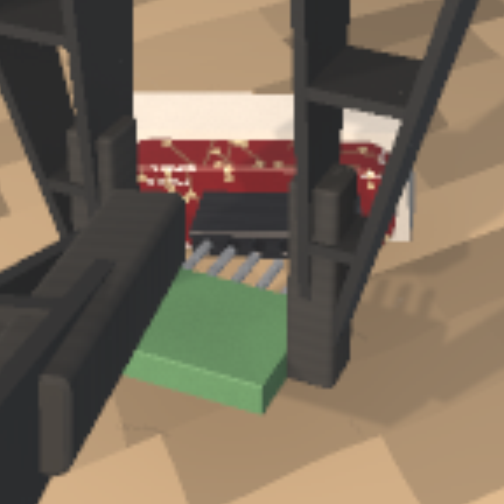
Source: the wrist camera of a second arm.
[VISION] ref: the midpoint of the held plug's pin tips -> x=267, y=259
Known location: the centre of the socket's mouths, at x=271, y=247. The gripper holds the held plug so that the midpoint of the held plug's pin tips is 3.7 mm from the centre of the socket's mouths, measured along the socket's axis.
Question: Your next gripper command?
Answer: Tilt the held plug's tail end 16° right and 3° away from the camera, pivoting on its leading end. Twist it 4° counterclockwise, as seen from its tail end. Then push it straight in.
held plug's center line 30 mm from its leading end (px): x=189, y=358
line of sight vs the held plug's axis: 43°
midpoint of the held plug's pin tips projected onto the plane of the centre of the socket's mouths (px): x=270, y=246
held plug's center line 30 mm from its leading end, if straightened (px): x=234, y=382
